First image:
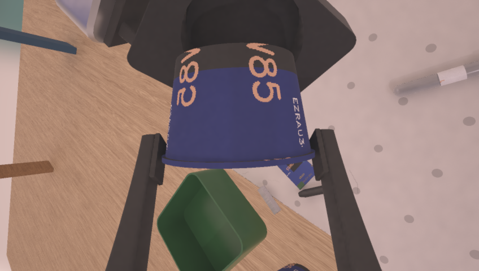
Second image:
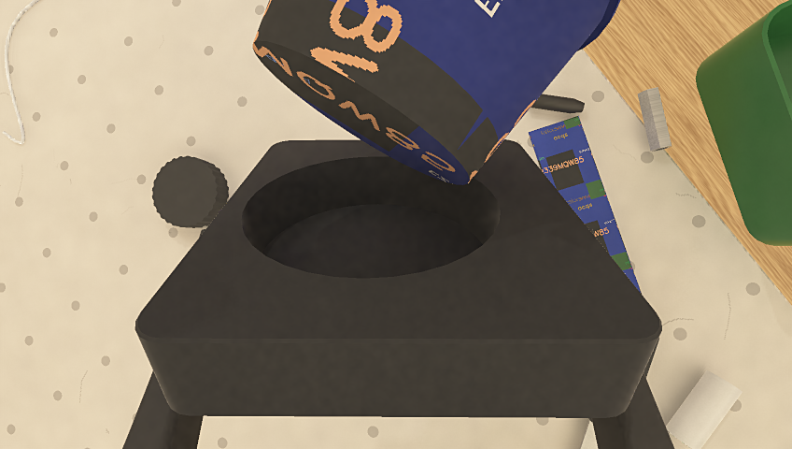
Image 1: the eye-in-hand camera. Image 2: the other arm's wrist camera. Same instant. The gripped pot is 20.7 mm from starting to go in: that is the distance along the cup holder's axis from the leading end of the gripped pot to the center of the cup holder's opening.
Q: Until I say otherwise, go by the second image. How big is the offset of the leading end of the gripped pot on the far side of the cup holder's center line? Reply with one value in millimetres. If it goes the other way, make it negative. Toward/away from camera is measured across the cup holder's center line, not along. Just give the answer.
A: -4.4
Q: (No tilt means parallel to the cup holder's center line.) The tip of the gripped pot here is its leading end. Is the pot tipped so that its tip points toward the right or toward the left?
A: Its tip points toward the left.
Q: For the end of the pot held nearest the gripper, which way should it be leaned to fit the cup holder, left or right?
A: left
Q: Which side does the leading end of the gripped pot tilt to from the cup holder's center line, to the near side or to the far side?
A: Near side
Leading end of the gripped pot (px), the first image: [234, 62]
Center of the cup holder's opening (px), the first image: [241, 44]
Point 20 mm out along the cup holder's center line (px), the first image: [241, 67]
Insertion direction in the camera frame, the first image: [0.02, -0.77, 0.64]
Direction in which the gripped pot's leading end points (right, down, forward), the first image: [-0.04, -1.00, -0.04]
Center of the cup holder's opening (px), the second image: [371, 201]
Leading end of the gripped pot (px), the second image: [363, 122]
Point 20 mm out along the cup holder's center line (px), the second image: [368, 119]
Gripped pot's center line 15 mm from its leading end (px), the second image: [400, 60]
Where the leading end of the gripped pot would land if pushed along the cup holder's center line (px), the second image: [367, 209]
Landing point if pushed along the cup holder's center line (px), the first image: [235, 38]
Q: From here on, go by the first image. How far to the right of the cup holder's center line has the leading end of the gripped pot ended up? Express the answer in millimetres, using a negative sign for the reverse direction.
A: -3.2
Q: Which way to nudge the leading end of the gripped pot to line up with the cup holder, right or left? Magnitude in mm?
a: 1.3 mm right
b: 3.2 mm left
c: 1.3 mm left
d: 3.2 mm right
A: d
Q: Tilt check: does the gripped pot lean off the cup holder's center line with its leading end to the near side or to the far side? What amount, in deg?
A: 42° to the near side
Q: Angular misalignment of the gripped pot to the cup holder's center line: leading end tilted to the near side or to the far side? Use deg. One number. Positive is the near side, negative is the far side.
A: +42
